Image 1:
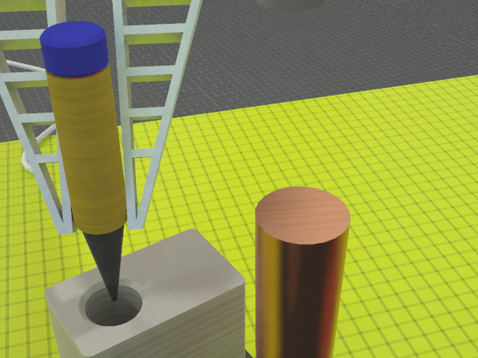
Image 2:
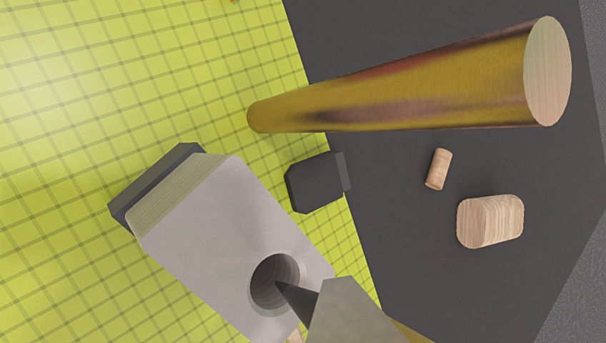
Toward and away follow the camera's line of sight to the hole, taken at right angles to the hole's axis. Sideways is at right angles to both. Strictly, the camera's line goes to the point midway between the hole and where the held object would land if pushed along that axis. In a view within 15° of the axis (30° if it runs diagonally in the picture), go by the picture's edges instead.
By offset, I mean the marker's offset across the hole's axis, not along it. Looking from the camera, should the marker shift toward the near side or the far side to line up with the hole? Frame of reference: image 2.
Far side

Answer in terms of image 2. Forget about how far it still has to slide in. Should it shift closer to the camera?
No

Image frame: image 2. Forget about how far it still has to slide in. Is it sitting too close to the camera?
Yes
